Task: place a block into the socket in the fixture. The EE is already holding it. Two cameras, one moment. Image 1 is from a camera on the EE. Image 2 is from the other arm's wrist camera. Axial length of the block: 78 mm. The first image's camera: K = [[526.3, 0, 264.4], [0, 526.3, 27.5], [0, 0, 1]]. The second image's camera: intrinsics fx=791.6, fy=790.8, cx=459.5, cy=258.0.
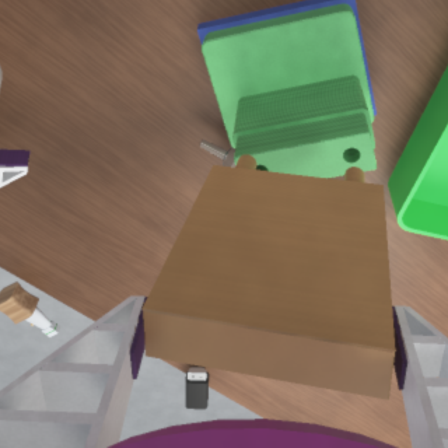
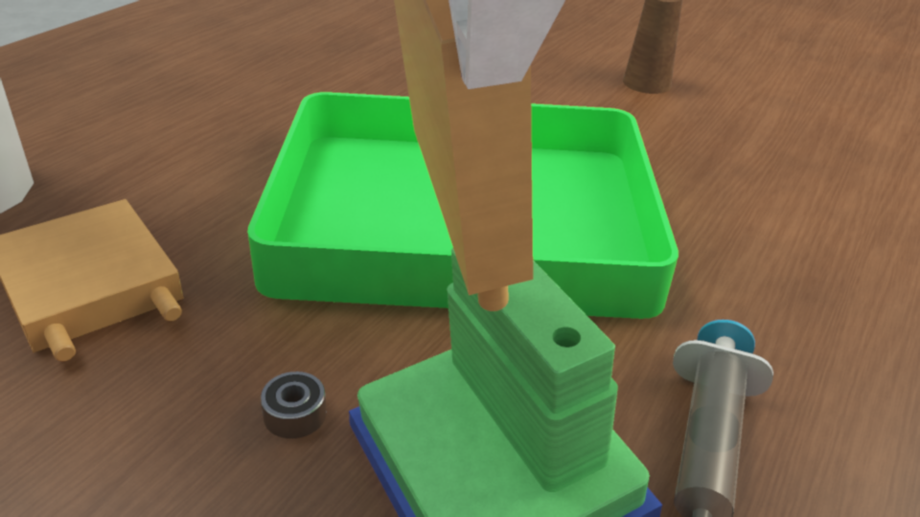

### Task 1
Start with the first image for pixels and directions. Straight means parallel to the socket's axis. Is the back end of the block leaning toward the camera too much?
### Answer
Yes

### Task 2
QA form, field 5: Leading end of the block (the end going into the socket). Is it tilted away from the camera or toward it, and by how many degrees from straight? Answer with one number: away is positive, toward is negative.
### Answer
5°

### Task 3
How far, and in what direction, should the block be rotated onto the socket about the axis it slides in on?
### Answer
14 degrees counterclockwise

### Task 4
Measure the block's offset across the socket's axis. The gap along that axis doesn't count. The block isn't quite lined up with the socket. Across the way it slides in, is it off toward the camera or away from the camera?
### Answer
toward

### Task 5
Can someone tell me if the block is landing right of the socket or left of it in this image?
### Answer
It's landing left of it.

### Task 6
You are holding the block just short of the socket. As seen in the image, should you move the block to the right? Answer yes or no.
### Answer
Yes

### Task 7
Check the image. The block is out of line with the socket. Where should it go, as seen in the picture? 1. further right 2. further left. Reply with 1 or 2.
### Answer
1

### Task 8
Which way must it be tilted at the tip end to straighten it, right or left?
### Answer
left
